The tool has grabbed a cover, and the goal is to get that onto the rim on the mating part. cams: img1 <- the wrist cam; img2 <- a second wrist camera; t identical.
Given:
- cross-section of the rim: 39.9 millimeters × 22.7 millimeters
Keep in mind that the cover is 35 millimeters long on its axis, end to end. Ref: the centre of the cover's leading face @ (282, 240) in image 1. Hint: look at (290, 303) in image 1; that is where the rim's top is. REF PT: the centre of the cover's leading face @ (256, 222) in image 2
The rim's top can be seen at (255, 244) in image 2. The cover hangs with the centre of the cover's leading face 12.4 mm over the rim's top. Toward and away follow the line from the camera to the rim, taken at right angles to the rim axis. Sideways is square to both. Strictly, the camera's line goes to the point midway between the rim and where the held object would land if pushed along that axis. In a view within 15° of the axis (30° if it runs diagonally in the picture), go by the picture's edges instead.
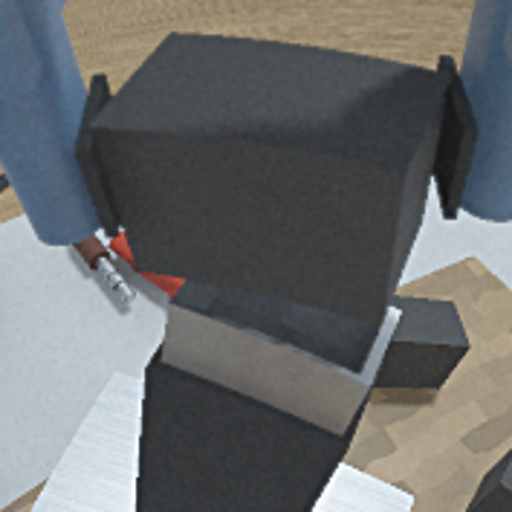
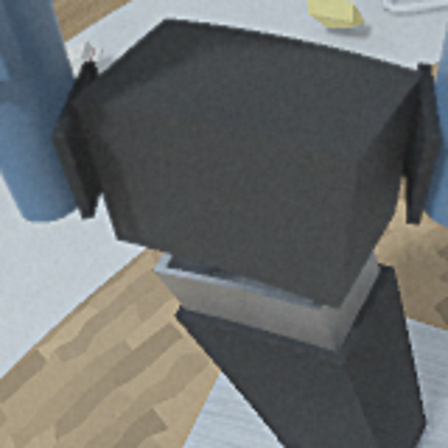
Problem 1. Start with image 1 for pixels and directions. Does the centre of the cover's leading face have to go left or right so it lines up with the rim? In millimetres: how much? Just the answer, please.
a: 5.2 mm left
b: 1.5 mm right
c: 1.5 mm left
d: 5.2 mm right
d
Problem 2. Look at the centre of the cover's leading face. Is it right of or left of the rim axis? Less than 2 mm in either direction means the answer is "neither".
left
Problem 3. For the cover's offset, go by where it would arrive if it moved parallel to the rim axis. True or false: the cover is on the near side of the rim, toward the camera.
False
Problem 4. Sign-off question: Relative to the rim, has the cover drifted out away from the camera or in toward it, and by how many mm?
Out away from the camera, 2.9 mm
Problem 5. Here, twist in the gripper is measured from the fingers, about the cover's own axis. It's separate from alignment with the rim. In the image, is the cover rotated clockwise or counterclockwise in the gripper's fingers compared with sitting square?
clockwise
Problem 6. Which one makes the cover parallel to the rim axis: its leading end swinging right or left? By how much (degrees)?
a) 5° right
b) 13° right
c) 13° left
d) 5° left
c
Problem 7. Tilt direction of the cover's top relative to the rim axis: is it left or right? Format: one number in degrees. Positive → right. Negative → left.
-13
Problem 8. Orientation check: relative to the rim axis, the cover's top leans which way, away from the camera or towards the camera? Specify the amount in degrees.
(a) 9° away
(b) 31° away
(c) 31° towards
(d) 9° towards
d
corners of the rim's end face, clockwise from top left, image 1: (218, 234), (401, 311), (370, 386), (168, 303)
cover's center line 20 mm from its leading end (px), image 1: (277, 159)
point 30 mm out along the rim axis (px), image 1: (335, 184)
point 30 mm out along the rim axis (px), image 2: (202, 151)
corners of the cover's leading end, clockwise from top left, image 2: (187, 154), (394, 215), (338, 311), (116, 241)
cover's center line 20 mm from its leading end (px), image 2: (252, 144)
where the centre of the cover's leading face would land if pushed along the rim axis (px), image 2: (275, 257)
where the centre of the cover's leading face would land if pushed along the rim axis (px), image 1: (267, 286)
